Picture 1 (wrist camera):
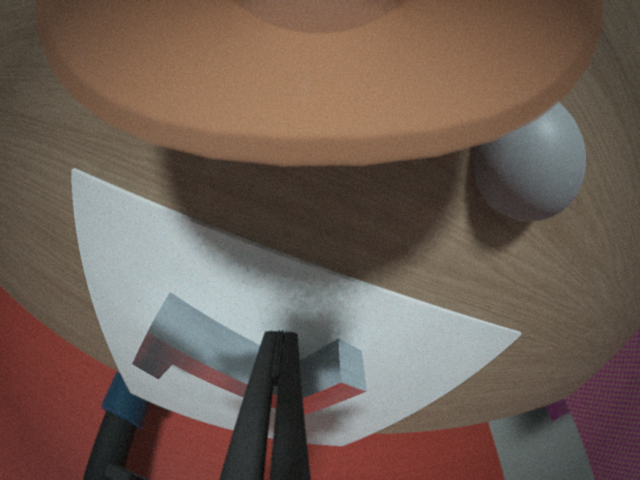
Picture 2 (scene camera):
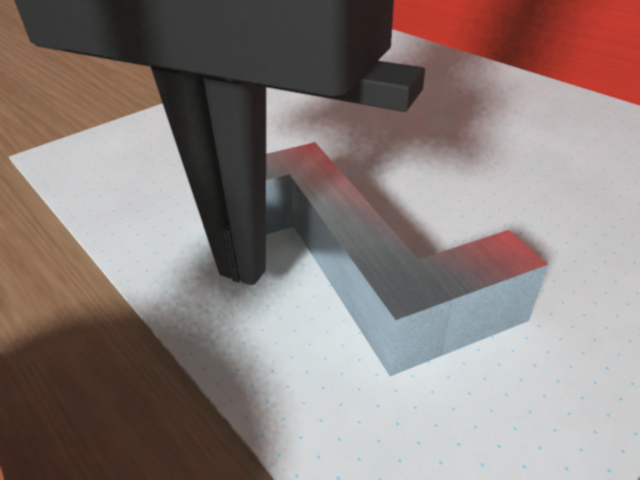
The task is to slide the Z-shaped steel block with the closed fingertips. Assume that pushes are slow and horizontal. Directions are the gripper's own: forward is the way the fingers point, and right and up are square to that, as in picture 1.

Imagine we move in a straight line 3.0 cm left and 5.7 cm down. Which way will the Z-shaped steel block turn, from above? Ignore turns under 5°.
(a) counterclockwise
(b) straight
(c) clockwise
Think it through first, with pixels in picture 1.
The push goes from (281, 336) to (243, 384).
In picture 1, it goes mostly down.
The center of mass is at (238, 365).
The push's line passes right of the center of mass.
Pushing down, right of the center of mass, turns it clockwise.
Answer: c

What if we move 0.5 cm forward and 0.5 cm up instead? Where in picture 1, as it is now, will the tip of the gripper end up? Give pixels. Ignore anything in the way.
(281, 320)

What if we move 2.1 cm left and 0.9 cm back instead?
(233, 349)
